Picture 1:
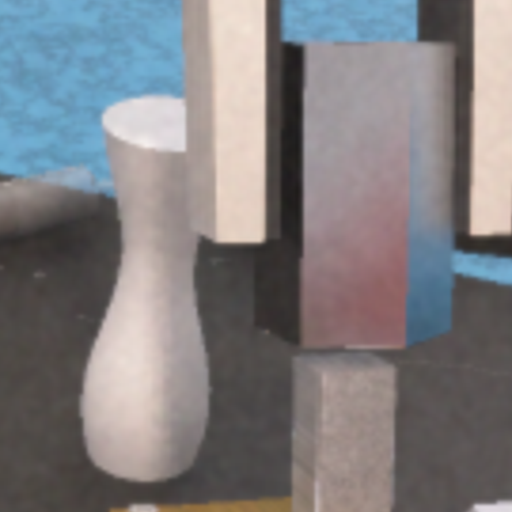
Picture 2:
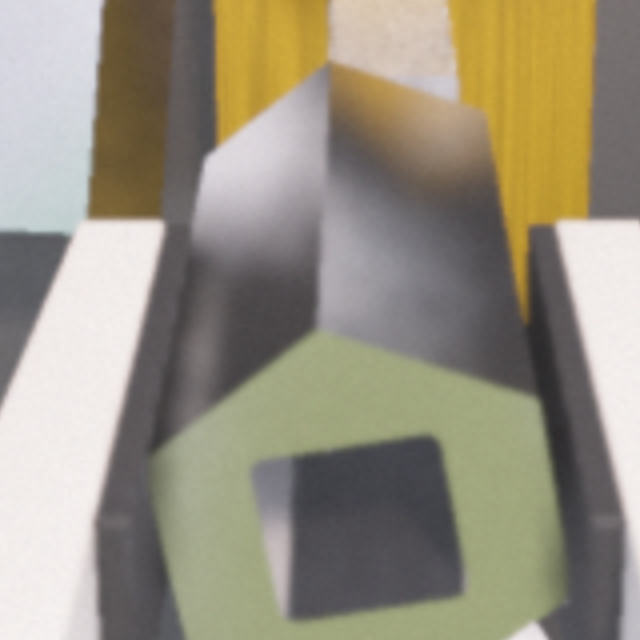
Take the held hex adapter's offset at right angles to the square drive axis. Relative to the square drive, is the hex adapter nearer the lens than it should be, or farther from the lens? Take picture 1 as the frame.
Farther
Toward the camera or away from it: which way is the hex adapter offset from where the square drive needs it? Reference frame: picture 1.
Away
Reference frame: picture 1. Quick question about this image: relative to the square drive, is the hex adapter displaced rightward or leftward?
It's displaced rightward.
